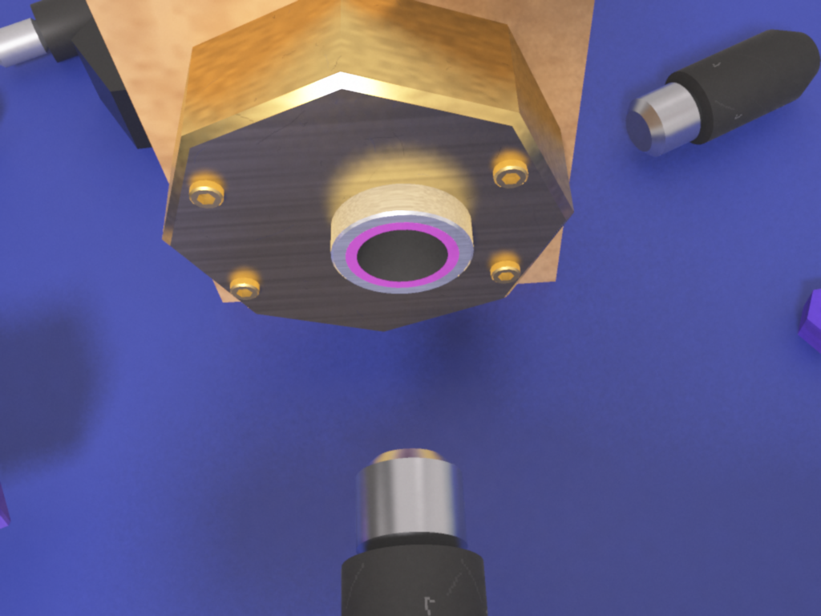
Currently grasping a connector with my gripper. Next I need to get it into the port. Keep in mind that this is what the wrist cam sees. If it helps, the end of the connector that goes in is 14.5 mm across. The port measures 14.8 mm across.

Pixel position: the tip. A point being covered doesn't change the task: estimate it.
(408, 463)
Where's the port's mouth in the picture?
(402, 256)
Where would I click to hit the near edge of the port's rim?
(401, 229)
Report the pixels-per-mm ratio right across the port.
6.2
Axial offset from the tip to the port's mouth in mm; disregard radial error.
37.4 mm
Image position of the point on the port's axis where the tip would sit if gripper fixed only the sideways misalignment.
(410, 475)
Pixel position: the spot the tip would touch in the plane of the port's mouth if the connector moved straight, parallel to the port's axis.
(400, 239)
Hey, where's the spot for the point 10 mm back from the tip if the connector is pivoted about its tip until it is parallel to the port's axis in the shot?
(411, 535)
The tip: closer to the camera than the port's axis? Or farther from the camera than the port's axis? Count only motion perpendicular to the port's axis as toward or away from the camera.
Closer
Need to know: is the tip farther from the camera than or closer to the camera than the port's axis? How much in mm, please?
4.8 mm closer
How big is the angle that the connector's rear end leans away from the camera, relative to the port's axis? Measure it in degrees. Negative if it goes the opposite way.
0
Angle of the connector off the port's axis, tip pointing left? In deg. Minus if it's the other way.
0
